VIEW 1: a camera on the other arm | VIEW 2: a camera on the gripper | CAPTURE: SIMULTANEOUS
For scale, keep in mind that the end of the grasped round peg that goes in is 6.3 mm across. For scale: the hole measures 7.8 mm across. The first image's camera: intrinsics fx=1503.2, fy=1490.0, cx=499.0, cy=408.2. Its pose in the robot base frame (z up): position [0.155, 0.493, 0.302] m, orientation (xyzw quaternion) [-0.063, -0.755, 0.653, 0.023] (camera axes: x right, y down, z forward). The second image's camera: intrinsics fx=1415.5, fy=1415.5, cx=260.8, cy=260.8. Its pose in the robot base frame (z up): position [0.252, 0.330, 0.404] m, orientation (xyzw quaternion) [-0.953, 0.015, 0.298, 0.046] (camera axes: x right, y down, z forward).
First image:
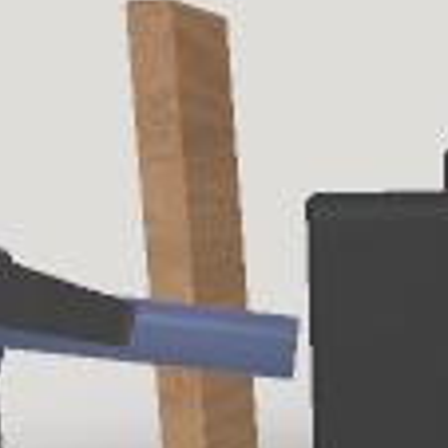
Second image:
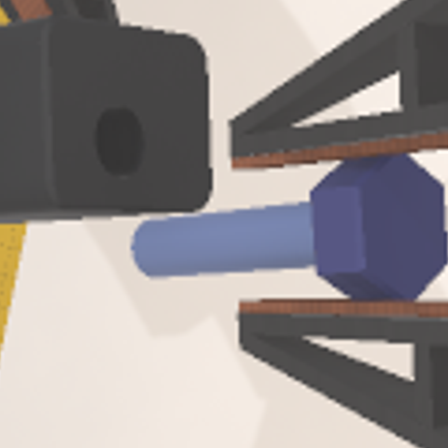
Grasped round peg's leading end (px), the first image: (296,348)
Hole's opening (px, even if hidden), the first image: (313,322)
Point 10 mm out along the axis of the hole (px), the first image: (201,325)
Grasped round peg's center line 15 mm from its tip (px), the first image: (140,331)
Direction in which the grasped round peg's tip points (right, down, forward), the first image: [0.99, 0.11, 0.12]
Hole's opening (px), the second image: (120,141)
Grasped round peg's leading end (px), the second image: (154,248)
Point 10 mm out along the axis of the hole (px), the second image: (193,133)
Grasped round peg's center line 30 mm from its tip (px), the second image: (369,229)
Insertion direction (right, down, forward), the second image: [-0.80, 0.03, 0.60]
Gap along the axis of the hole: 2 mm
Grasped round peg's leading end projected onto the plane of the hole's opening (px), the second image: (139,249)
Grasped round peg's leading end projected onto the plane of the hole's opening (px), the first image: (318,347)

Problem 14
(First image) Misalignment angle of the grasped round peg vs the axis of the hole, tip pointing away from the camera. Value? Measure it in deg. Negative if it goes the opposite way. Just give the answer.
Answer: 2

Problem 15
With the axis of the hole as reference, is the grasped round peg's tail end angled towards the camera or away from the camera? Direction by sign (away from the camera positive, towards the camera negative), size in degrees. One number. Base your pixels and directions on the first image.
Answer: -2

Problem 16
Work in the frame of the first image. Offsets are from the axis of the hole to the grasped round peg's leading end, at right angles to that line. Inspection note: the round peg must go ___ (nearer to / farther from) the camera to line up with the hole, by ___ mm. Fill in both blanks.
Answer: Nearer to, 11 mm

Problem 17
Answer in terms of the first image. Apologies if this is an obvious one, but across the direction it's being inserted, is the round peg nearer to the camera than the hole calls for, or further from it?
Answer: further

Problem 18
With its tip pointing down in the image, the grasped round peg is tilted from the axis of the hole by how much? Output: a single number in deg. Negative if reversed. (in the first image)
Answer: 8

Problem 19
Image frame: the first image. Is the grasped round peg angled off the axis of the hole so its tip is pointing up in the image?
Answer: No

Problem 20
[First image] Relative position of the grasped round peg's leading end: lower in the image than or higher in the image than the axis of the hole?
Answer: Lower

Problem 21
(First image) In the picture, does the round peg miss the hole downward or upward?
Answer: It misses downward in the picture.
